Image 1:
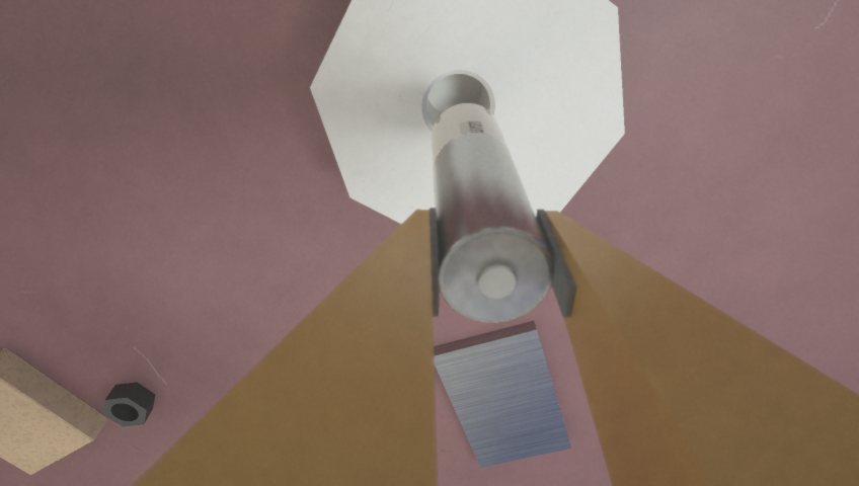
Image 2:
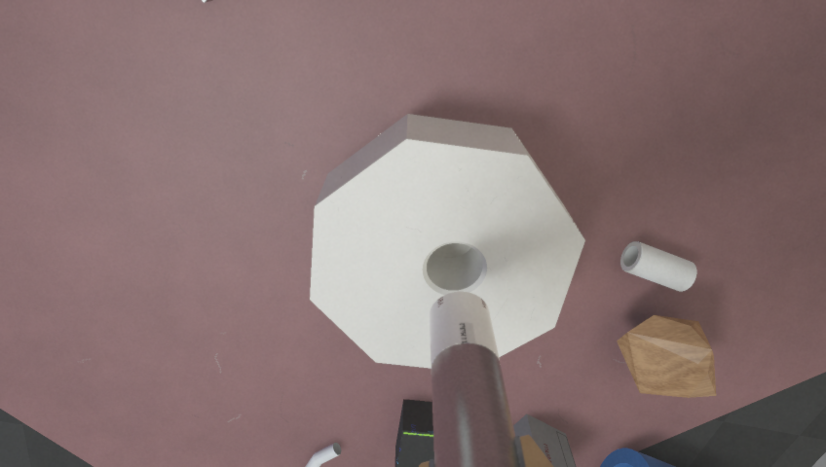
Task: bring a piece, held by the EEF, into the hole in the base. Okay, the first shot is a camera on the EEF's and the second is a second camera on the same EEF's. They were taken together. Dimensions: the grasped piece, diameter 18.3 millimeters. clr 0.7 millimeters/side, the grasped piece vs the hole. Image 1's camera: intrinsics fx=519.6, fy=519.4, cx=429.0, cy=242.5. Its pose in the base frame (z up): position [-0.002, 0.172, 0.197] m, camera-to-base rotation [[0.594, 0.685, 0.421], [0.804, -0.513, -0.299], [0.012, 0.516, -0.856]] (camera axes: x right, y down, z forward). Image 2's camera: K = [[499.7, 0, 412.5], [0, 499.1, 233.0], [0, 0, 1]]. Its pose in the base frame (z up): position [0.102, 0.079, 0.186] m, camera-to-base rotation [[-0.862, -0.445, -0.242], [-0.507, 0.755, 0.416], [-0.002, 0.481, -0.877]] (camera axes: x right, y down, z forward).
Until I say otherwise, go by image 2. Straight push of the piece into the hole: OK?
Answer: Yes. It's lined up and straight, so slide it straight in.
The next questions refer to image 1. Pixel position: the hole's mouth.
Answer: (458, 107)
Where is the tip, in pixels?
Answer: (465, 137)
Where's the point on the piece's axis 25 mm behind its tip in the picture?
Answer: (474, 175)
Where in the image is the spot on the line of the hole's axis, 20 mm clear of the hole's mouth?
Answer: (462, 129)
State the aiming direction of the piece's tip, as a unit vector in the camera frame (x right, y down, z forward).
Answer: [-0.01, -0.52, 0.86]
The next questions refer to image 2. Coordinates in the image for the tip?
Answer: (459, 315)
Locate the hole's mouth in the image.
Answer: (454, 269)
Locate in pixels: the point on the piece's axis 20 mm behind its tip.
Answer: (464, 362)
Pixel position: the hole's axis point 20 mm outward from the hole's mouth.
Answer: (459, 304)
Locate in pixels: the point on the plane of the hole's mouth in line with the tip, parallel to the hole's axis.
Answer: (453, 269)
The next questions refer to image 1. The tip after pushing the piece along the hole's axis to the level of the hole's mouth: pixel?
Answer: (459, 108)
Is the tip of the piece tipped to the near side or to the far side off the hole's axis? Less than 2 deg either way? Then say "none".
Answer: none
